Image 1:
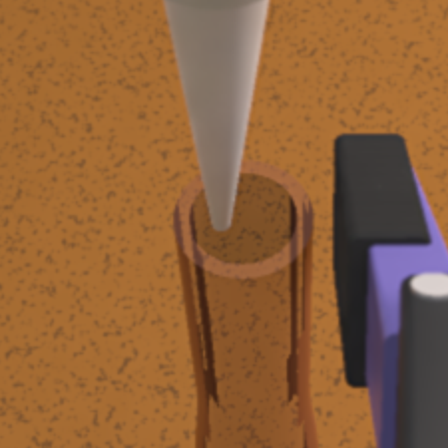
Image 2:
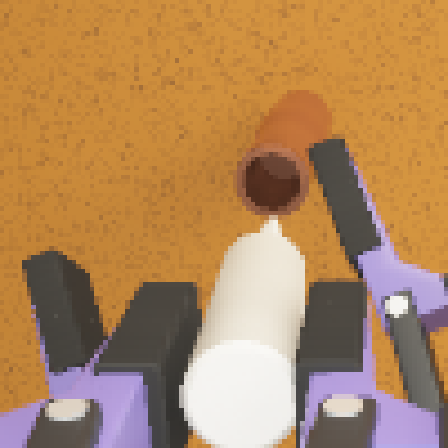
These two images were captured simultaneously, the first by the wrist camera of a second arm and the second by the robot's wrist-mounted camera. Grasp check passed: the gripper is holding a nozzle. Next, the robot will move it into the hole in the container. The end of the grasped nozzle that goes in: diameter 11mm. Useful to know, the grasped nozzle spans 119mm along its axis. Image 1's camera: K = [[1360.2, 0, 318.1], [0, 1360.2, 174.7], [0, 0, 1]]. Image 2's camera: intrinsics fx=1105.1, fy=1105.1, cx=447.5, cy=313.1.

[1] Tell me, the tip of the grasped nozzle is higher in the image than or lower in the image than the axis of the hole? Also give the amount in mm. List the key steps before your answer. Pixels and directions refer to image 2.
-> Tip at (272, 222), hole at (272, 181)
Gap along the axis ≈ 10.7 mm
Pushed straight in, it lands at (275, 213)
Its miss has a component of 31.9 px down in the image
Scale that way ≈ 4.06 px/mm
Offset = 31.9 / 4.06 = 7.9 mm
=> 7.9 mm lower

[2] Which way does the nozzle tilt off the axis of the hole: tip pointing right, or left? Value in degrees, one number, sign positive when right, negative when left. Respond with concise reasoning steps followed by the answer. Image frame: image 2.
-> Tip at (272, 222)
50 mm back along its center line: (263, 274)
If it were straight, that would be at (253, 272)
The difference has a component of 10.3 px right
At about 5.24 px/mm, that's 10.3 / 5.24 = 2.0 mm
Its back end leans asin(2.0 / 50) = 2° that way, so its tip points left
=> -2

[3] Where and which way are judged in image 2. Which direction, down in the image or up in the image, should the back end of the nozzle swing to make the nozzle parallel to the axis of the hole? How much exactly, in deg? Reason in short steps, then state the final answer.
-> Tip at (272, 222)
50 mm back along its center line: (263, 274)
If it were straight, that would be at (253, 272)
The difference has a component of 2.2 px down in the image
At about 5.05 px/mm, that's 2.2 / 5.05 = 0.4 mm
Its back end leans asin(0.4 / 50) = 0° that way
=> 0 degrees
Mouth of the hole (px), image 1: (243, 217)
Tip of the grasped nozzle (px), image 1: (221, 223)
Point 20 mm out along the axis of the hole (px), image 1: (238, 125)
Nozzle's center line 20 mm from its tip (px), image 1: (219, 126)
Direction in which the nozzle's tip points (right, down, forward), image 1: [-0.05, 0.54, 0.84]
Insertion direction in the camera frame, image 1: [-0.01, 0.56, 0.83]
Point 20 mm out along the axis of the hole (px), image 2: (265, 195)
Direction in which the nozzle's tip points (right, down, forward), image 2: [-0.12, -0.28, 0.95]
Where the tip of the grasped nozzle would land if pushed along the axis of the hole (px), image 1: (225, 268)

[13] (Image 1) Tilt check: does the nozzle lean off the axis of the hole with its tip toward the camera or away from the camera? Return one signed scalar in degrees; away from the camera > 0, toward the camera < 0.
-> 1

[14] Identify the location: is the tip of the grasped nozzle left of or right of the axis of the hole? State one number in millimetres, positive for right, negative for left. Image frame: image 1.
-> -2.8

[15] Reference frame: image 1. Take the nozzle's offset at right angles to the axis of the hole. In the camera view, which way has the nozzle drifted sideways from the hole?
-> To the left
